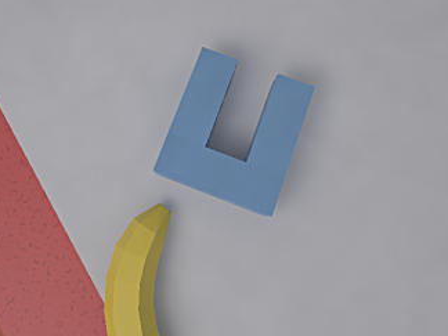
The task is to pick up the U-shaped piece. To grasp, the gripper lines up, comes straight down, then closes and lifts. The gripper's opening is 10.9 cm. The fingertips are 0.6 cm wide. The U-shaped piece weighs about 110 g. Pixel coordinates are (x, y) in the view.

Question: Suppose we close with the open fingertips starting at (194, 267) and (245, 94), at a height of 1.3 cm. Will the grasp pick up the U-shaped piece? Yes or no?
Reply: Yes
